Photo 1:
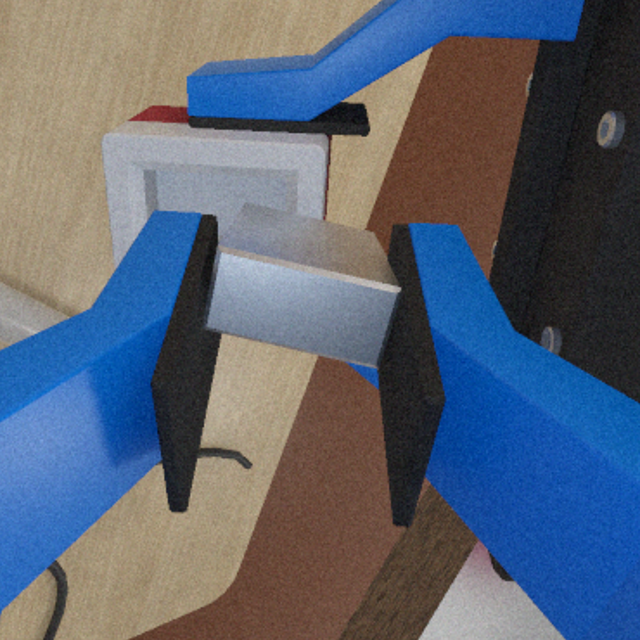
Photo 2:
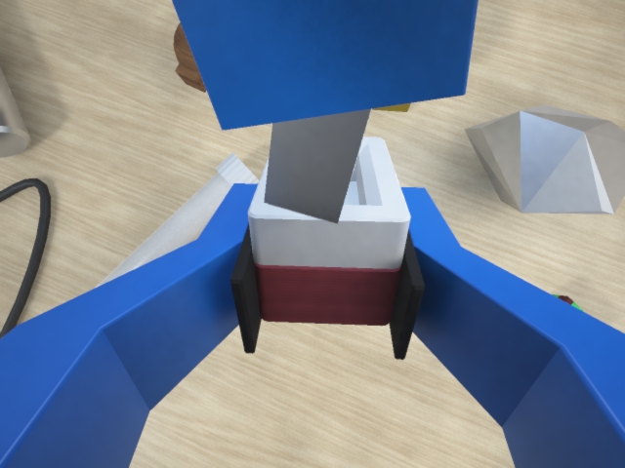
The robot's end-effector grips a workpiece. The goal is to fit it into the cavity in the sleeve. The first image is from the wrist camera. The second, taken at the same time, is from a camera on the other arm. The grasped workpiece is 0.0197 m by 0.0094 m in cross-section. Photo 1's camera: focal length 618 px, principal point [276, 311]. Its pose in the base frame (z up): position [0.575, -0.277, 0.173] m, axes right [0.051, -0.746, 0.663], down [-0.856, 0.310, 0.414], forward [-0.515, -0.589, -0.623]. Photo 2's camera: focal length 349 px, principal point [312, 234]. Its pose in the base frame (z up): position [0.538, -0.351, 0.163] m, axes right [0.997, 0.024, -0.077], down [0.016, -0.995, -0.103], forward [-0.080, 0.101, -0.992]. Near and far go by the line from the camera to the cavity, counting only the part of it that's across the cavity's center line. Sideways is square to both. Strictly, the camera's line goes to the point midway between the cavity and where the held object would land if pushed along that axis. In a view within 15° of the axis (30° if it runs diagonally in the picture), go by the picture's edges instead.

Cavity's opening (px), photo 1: [212, 217]
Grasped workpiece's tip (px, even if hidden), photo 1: [302, 246]
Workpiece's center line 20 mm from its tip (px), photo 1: [301, 282]
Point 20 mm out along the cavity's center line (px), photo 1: [179, 269]
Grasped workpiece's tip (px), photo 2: [317, 178]
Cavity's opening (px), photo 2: [329, 167]
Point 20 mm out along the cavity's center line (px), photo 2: [333, 48]
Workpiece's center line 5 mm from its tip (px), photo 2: [324, 147]
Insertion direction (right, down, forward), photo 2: [0.00, 0.82, 0.58]
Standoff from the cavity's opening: 5.1 mm
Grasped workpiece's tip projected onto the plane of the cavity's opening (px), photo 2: [316, 209]
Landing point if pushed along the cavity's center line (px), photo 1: [305, 234]
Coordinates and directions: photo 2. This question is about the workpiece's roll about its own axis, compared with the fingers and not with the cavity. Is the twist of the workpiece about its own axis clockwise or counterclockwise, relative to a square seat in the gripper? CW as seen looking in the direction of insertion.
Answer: Clockwise
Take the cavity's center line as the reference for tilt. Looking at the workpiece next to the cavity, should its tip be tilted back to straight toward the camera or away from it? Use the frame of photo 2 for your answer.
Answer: Its tip should be tilted back toward the camera.
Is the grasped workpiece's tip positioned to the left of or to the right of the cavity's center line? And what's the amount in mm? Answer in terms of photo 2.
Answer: 1.9 mm left
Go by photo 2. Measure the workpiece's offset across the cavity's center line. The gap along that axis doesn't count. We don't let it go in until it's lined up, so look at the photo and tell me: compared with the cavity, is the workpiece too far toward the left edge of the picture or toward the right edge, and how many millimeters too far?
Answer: Toward the left edge, 1.9 mm
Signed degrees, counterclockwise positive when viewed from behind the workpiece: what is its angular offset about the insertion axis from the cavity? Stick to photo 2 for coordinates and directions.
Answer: -10
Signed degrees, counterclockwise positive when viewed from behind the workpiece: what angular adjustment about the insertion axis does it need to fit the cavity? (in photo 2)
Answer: +10
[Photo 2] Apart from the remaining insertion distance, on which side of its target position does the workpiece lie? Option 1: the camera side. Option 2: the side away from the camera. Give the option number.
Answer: 1
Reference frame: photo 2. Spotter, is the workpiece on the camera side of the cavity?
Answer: Yes
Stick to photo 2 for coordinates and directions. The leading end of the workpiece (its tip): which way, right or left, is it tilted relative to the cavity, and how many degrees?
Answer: Left, 10°
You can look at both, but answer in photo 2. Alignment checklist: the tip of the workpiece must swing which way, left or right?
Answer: right
